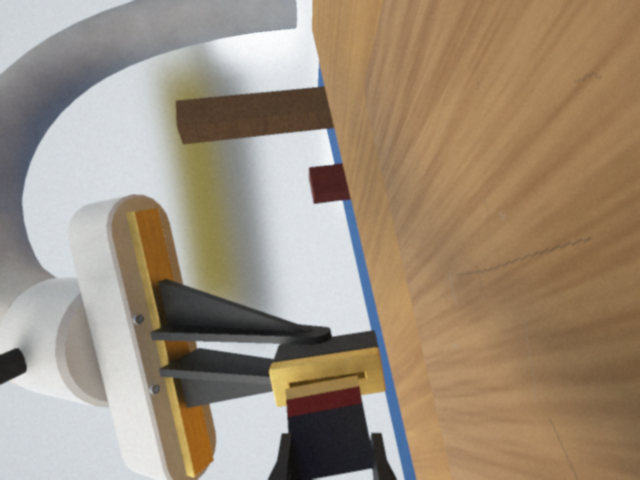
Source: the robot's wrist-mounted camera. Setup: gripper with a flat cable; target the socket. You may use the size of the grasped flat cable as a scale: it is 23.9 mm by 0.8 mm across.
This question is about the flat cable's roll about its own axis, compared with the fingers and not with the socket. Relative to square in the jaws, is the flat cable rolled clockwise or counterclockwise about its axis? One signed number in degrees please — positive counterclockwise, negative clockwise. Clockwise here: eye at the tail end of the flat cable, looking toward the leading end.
8
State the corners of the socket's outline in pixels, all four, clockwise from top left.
(289, 383), (364, 372), (365, 378), (290, 389)
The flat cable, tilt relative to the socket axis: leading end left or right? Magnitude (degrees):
10 deg left
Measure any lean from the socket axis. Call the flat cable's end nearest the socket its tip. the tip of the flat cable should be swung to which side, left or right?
right
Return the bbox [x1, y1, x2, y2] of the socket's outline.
[289, 372, 365, 389]
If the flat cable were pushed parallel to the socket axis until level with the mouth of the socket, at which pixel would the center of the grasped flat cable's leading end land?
(321, 381)
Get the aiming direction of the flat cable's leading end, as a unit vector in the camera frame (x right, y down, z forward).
[-0.11, -0.63, 0.77]
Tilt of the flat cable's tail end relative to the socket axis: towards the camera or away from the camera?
Away
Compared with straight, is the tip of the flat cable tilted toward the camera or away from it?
The tip is tilted 31° toward the camera.
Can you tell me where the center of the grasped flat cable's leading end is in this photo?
(321, 382)
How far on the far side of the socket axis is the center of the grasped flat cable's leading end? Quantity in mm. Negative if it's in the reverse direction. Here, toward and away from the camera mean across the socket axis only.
0
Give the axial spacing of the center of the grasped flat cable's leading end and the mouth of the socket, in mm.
1
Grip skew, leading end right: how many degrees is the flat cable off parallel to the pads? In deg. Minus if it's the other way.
-7
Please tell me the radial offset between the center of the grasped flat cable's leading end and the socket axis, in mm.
2
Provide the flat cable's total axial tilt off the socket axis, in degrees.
32
